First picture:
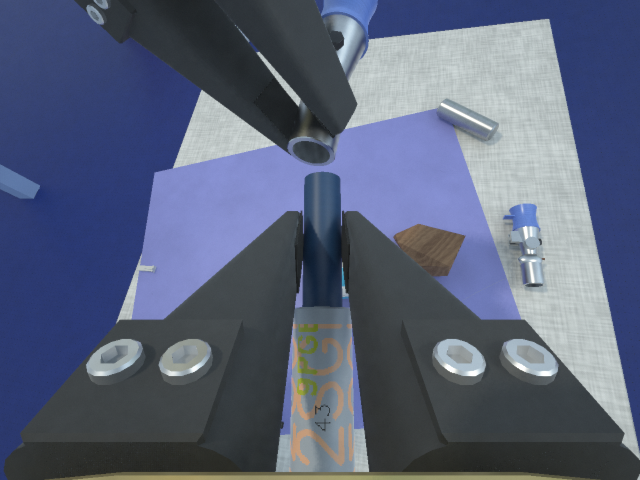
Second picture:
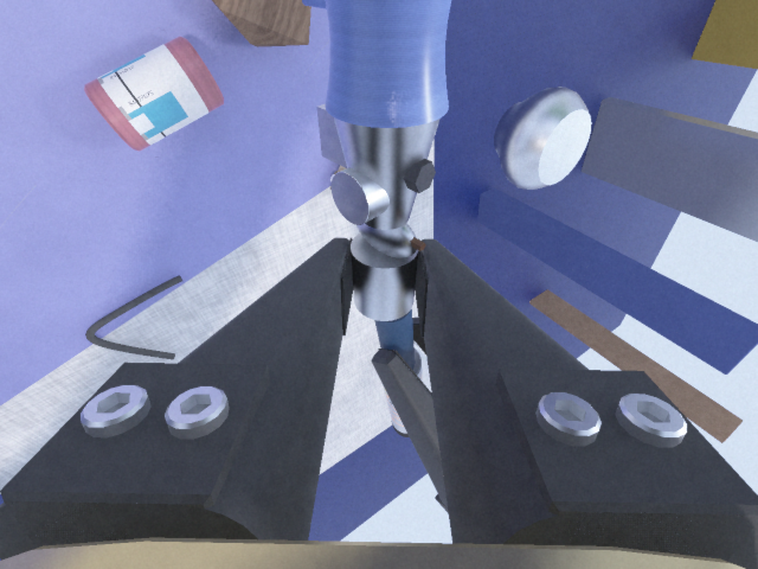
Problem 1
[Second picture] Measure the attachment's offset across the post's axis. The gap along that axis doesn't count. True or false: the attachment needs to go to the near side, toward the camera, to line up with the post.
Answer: False
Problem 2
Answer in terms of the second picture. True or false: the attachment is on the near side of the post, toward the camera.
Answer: True
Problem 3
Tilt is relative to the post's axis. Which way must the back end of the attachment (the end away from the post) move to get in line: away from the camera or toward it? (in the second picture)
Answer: Toward it
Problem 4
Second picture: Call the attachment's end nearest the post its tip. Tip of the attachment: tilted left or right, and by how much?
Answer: Left by 7°
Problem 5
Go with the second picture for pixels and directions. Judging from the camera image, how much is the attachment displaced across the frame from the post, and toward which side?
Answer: 2.2 mm toward the left
